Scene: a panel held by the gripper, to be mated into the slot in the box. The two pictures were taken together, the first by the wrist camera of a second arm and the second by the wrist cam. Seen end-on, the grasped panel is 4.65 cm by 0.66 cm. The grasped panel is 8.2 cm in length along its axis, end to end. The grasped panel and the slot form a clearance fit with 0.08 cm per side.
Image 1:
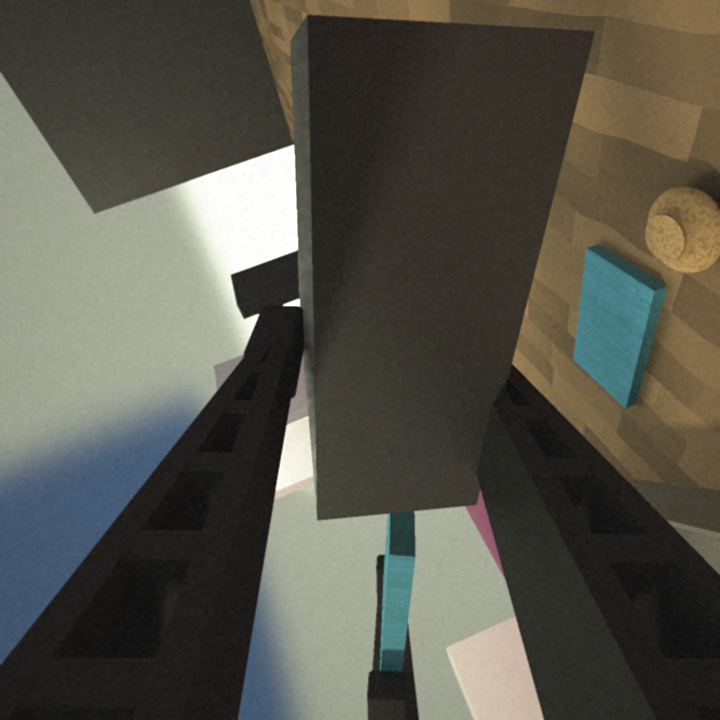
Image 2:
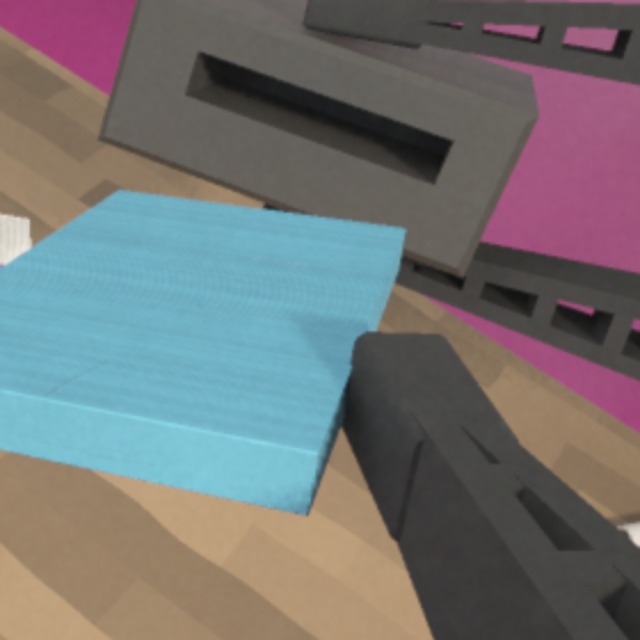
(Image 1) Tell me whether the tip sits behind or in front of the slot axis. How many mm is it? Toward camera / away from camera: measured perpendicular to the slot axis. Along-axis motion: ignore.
3.2 mm behind

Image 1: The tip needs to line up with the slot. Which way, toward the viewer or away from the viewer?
toward

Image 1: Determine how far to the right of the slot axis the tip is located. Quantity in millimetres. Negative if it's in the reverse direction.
14.0

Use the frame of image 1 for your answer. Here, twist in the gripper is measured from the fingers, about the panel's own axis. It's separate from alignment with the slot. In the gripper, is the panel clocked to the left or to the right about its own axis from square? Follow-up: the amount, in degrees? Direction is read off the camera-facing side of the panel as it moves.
0 degrees

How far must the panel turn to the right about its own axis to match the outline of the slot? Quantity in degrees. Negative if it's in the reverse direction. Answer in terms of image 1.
13

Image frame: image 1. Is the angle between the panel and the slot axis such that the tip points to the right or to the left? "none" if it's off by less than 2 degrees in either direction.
none

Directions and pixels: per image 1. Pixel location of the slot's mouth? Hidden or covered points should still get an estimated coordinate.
(356, 403)

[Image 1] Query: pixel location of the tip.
(402, 483)

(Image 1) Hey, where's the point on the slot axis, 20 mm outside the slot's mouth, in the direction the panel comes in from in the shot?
(354, 462)

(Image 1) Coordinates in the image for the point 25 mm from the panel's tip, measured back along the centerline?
(397, 538)

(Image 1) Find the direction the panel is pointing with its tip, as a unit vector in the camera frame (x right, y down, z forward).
[0.01, -0.84, -0.54]

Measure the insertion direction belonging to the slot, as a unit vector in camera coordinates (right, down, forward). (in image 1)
[0.04, -0.84, -0.54]

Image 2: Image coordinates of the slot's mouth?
(315, 117)

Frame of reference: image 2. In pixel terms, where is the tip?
(254, 228)

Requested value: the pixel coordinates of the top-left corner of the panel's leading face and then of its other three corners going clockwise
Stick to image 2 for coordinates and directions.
(119, 189), (406, 228), (398, 269), (117, 228)

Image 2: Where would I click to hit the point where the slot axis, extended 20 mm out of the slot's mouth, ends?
(295, 132)

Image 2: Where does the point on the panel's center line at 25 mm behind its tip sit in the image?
(217, 270)

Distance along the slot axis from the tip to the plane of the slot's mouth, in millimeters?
29.8 mm

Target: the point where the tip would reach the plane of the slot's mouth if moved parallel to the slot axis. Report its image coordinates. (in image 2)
(287, 193)

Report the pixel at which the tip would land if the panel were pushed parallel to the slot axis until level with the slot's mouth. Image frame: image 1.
(412, 400)
